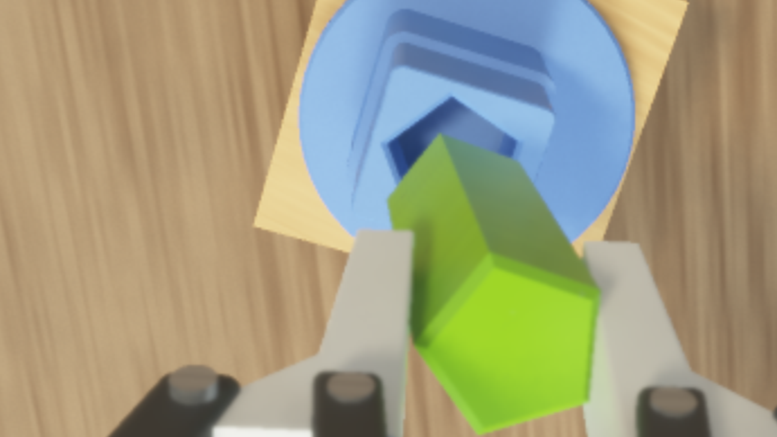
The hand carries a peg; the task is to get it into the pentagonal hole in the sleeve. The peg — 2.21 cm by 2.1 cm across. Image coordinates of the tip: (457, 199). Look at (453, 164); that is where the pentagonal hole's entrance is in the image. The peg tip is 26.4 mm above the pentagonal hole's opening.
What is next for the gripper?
Swing the peg's tail end 4.5 degrees left and 2.3 degrees to the far side, pivoting on its tip. Roll it 13.9 degrees clockwise, as seen from its tail end. Shift the peg 1.9 mm to the far side. Then guide it straight in.
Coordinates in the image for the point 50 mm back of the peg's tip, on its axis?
(499, 305)
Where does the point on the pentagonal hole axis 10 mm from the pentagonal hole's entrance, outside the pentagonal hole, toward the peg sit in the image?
(454, 180)
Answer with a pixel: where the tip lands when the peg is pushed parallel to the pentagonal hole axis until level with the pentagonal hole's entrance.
(453, 154)
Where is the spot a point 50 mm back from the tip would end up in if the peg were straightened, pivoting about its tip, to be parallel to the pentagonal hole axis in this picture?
(469, 323)
